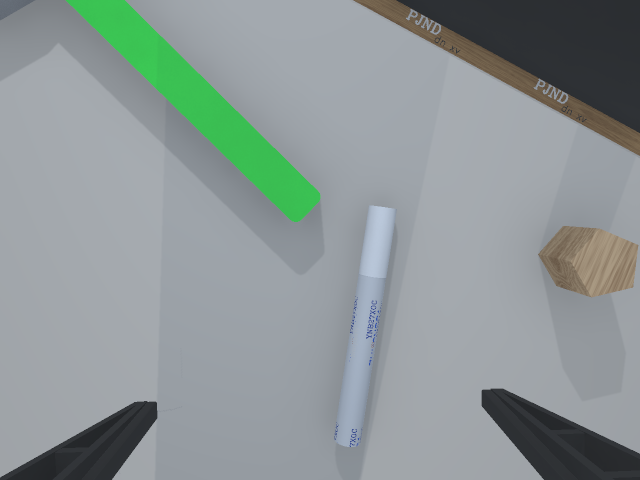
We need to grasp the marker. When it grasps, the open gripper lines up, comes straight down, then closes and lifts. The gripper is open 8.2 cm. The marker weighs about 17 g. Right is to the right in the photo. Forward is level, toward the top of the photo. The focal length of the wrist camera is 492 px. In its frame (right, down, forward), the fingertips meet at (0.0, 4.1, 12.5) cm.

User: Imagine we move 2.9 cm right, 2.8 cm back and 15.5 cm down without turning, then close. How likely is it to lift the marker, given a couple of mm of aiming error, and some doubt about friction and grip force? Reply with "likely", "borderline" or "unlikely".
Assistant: unlikely

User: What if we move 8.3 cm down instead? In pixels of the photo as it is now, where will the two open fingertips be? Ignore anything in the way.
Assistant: (220, 328) and (414, 321)

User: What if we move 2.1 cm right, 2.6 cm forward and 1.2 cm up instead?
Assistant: (232, 316) and (594, 304)

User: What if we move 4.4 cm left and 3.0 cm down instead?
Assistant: (45, 370) and (307, 361)

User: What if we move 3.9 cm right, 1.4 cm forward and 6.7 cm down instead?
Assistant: (312, 303) and (522, 295)
